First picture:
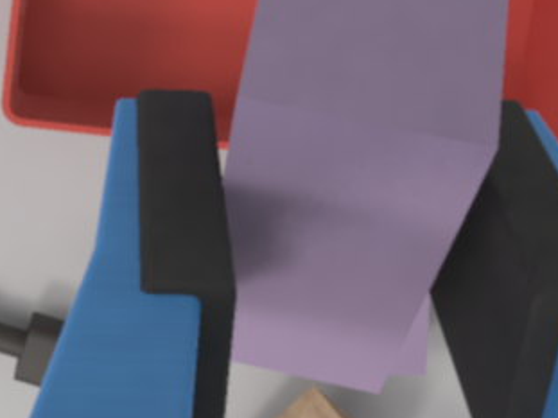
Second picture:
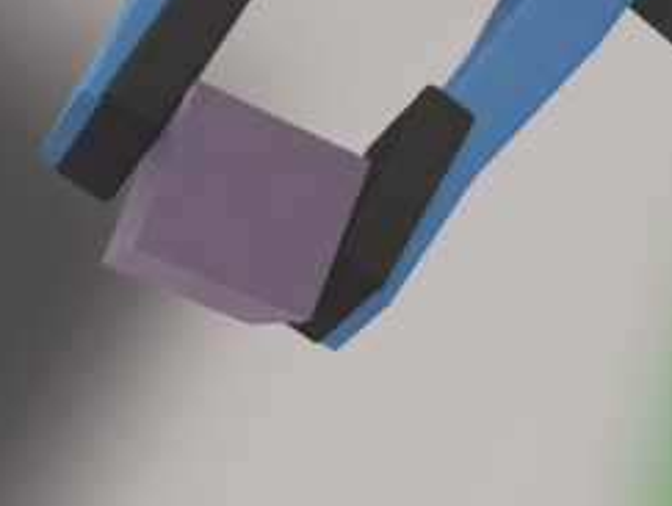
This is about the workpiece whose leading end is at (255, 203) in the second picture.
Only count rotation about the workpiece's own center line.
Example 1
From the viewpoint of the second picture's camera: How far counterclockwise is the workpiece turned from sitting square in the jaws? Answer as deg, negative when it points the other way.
11.9
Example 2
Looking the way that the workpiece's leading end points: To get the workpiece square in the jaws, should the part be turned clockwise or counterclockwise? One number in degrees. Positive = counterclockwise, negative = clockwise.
11.9
